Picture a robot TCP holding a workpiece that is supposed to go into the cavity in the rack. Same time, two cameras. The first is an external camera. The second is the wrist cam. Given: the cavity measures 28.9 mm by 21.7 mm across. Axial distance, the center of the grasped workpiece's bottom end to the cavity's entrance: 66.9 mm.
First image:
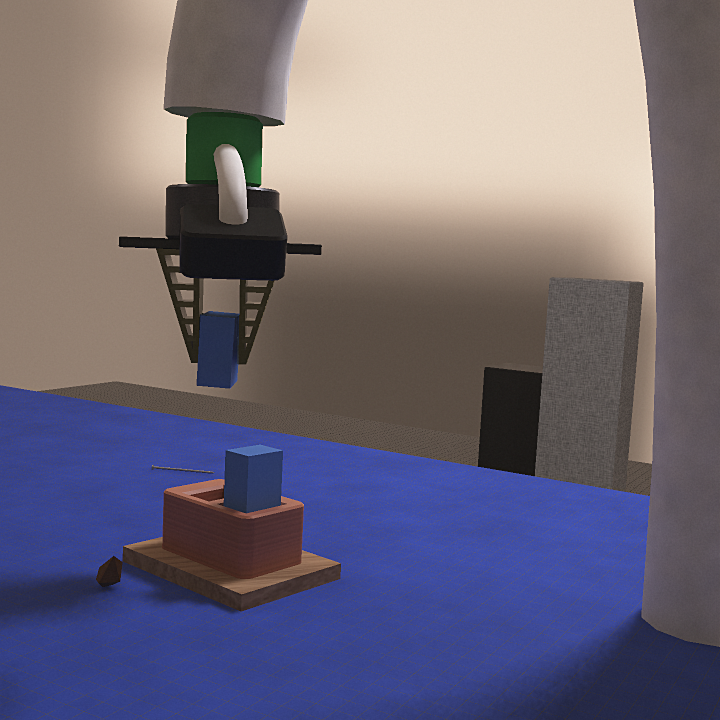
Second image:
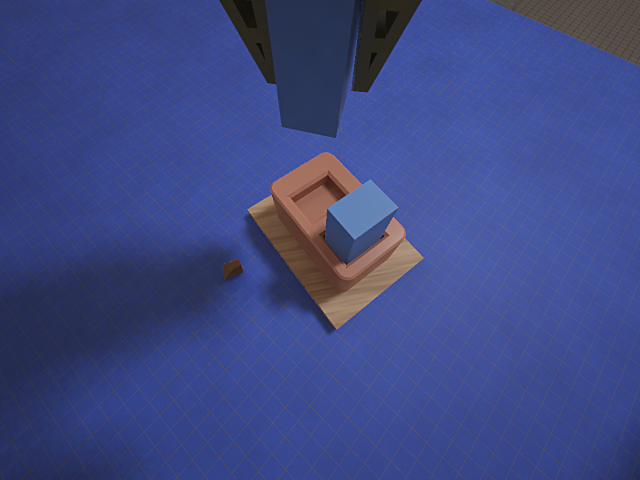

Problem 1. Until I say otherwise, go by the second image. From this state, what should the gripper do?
Swing the workpiece's upper end 2° further from the camera, pivoting on its leading end. Roll it 40° clockwise, as seen from its upper end. Move the workpiece 1.8 mm to the right and 1.8 mm further from the camera. Then push it straight in.
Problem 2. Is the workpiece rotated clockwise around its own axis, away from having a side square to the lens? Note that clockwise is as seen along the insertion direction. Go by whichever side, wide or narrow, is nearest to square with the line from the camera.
Yes
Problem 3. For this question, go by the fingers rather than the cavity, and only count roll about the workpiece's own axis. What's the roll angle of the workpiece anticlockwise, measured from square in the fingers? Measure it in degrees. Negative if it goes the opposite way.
-5
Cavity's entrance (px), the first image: (216, 492)
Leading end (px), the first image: (217, 383)
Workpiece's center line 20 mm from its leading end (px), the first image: (219, 350)
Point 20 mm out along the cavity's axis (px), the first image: (217, 460)
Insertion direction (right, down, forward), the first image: [-0.05, 0.99, 0.12]
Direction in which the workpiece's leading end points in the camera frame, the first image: [-0.09, 0.98, 0.15]
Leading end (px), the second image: (317, 104)
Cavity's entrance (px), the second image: (320, 196)
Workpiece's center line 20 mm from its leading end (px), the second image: (319, 48)
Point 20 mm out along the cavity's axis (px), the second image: (320, 177)
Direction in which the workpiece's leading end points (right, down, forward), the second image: [-0.04, 0.35, 0.94]
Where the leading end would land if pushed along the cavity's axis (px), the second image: (317, 199)
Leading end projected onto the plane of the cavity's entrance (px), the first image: (213, 493)
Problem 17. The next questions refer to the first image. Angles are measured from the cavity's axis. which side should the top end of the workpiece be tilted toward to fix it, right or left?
left
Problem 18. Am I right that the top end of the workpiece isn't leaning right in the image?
No
